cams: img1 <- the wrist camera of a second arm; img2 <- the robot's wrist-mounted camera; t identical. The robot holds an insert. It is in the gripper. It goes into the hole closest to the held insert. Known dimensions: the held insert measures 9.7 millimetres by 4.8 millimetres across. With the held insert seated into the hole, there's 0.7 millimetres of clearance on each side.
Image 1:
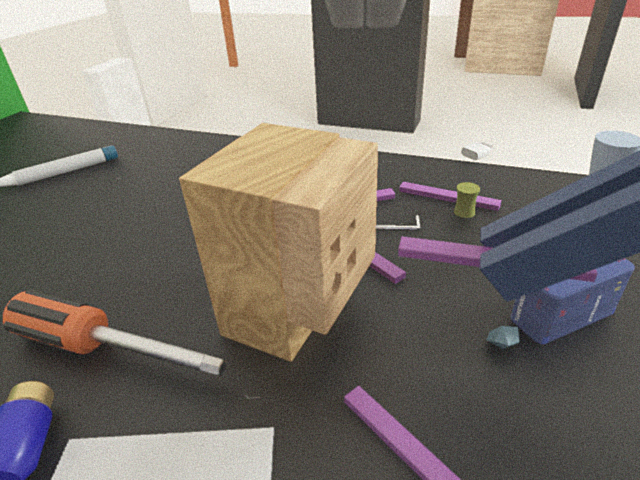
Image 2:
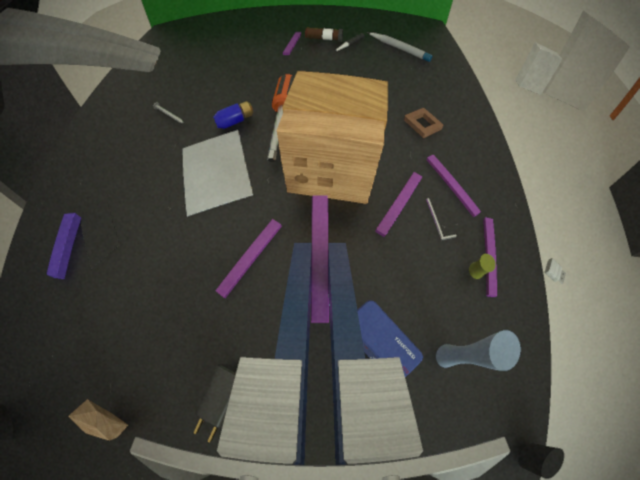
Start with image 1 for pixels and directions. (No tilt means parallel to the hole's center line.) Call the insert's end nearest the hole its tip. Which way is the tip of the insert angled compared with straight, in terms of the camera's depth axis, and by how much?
Toward the camera, 7°
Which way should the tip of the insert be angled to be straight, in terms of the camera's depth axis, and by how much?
Away from the camera, 7°
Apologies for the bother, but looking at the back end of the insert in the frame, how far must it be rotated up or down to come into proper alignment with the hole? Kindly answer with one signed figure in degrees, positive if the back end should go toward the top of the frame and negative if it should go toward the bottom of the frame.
-6°
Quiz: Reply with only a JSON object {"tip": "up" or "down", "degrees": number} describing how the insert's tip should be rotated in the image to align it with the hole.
{"tip": "up", "degrees": 6}
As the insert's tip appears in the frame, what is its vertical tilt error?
Tip tilted down
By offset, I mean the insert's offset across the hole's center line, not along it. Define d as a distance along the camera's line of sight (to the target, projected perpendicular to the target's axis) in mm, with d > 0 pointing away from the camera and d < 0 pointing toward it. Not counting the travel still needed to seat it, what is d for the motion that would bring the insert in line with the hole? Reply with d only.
-3
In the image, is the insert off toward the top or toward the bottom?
Bottom
